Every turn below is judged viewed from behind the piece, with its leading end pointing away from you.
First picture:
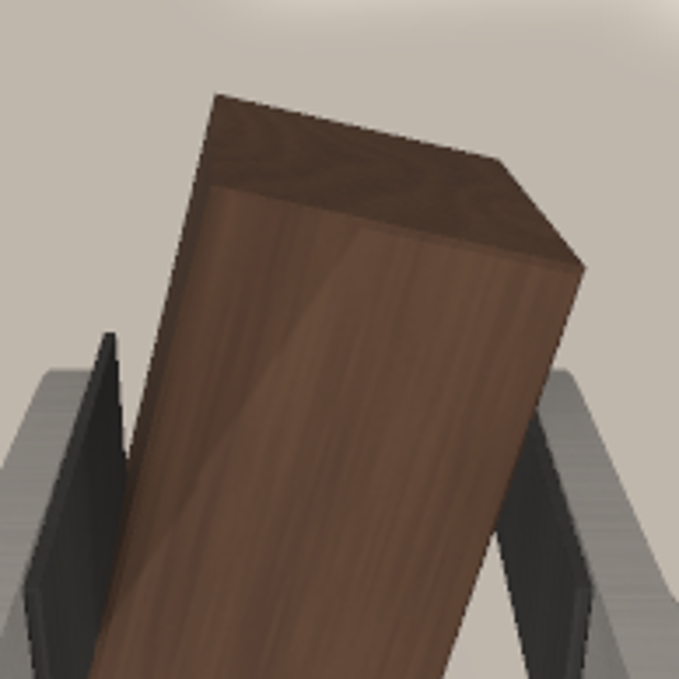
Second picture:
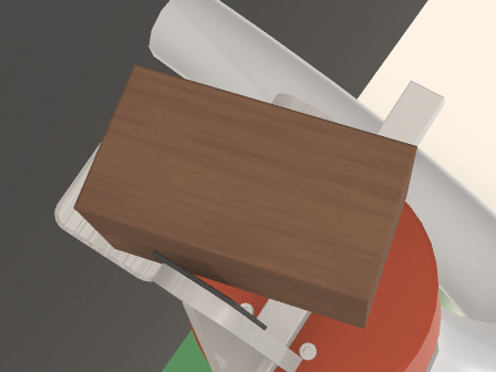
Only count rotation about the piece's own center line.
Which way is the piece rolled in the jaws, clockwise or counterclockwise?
Clockwise
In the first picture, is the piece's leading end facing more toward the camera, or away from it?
Away
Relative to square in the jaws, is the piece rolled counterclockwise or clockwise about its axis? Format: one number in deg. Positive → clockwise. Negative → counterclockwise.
15
